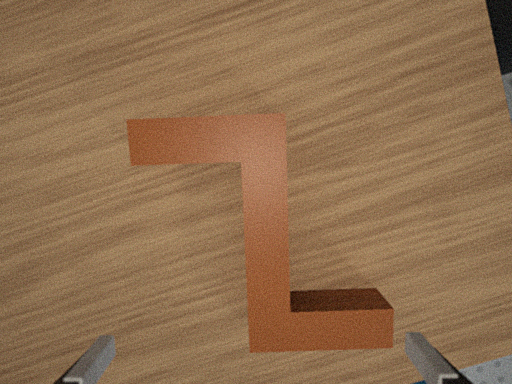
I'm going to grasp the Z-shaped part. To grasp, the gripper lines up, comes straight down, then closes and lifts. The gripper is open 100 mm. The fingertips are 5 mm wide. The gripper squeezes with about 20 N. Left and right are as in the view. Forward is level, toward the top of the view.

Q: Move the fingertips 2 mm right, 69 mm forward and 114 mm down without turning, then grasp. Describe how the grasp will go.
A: A finger hits the Z-shaped part on the way in.

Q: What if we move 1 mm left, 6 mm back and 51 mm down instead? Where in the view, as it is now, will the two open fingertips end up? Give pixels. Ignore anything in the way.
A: (159, 293) and (355, 291)

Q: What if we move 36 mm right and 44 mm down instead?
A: (230, 288) and (438, 286)
